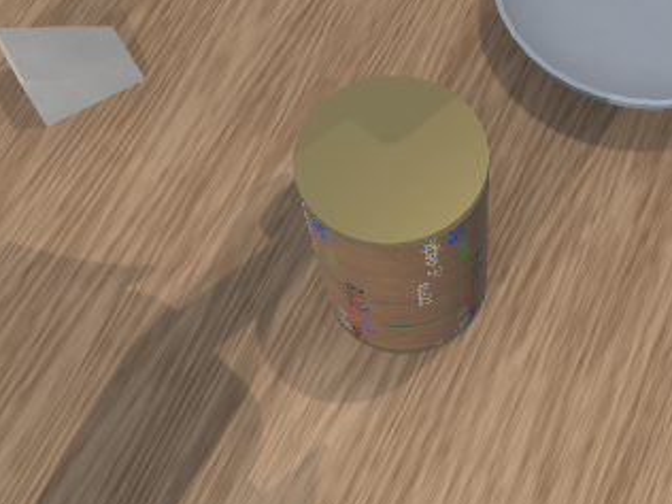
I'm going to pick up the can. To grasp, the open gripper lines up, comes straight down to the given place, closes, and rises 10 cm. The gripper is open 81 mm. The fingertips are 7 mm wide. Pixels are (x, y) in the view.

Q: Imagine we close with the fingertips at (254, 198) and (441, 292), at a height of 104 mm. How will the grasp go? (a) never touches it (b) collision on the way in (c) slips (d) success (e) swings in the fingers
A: c
